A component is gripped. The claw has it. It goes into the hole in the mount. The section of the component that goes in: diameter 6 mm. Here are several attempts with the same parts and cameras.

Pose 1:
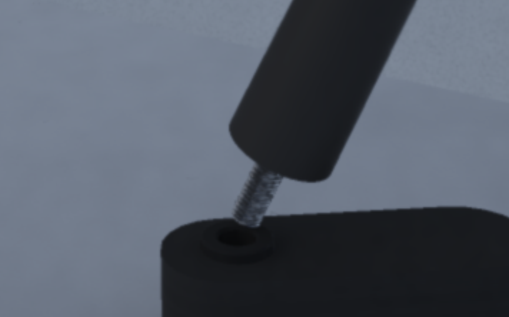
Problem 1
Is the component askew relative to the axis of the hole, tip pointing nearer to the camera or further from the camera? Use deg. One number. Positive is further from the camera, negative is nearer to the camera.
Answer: 8

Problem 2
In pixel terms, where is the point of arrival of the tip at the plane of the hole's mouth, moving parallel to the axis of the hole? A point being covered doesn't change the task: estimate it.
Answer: (245, 223)

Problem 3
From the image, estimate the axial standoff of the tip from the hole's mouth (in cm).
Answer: 0.13 cm

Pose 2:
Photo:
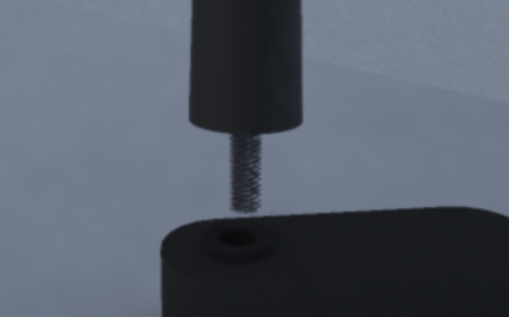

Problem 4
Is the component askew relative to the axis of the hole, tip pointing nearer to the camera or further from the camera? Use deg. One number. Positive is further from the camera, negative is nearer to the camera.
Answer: -6

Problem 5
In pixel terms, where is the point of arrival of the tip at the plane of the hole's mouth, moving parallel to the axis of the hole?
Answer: (244, 237)

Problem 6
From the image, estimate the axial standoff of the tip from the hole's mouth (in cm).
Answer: 0.57 cm

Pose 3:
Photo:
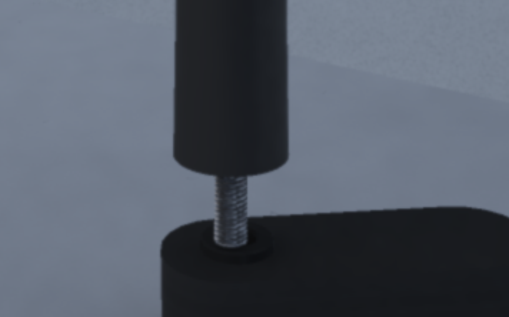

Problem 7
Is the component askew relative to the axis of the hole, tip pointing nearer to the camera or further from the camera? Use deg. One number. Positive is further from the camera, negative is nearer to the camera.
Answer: 0

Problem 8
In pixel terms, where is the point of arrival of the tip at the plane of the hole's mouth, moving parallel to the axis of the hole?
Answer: (230, 243)

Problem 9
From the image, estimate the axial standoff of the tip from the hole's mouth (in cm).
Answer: 0.07 cm

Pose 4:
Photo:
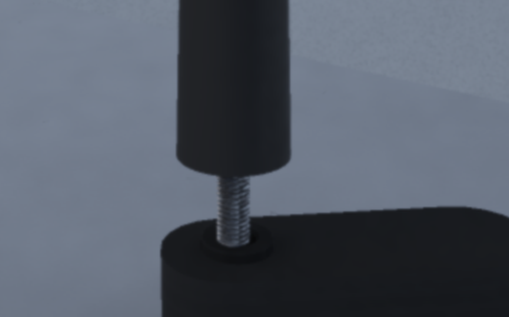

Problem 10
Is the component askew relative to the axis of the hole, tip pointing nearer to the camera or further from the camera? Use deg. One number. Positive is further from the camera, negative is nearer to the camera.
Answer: 0

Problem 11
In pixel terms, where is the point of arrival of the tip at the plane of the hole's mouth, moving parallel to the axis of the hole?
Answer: (233, 240)

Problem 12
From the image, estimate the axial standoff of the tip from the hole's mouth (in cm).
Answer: 0.02 cm

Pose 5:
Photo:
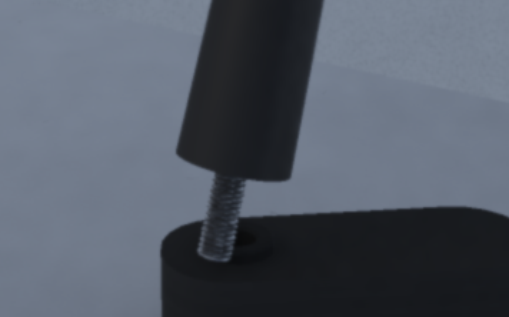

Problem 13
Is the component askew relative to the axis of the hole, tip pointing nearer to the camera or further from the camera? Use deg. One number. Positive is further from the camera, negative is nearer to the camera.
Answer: -10

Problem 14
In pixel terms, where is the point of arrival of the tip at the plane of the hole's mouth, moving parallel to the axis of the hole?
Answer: (213, 260)

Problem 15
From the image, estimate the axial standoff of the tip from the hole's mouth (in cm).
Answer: 0.09 cm

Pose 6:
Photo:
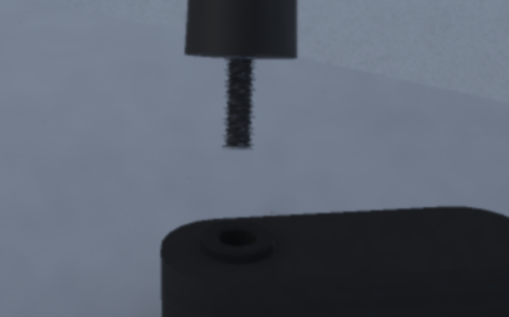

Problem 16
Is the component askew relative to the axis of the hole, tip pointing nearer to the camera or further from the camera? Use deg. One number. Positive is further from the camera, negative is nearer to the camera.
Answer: -20

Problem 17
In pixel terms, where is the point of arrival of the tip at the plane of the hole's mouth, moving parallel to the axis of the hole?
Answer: (237, 236)

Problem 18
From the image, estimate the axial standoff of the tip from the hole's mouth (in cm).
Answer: 1.68 cm

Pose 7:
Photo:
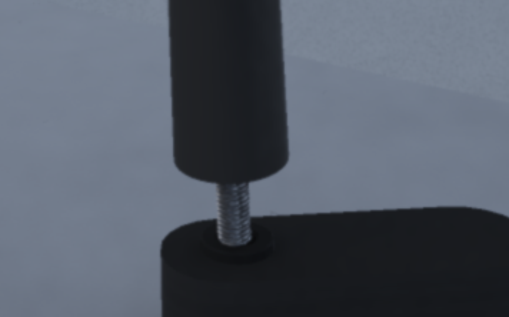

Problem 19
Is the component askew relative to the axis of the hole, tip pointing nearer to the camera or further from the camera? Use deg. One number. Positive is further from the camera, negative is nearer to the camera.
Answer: 5

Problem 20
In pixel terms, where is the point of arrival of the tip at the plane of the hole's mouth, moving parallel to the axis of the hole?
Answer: (234, 239)

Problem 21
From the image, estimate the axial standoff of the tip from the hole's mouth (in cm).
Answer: 0.04 cm

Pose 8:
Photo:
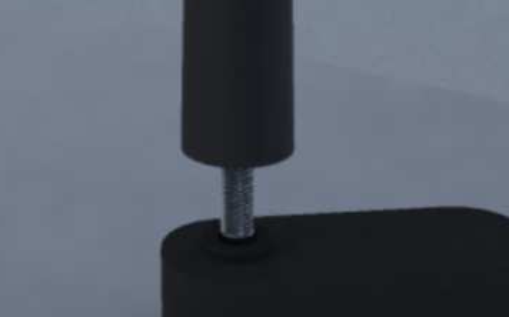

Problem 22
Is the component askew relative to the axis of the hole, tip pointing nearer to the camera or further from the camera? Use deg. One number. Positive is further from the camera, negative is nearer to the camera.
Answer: 0

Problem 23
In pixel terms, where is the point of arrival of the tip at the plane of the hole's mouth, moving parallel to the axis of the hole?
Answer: (237, 235)

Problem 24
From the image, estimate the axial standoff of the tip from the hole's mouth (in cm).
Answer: 0.09 cm
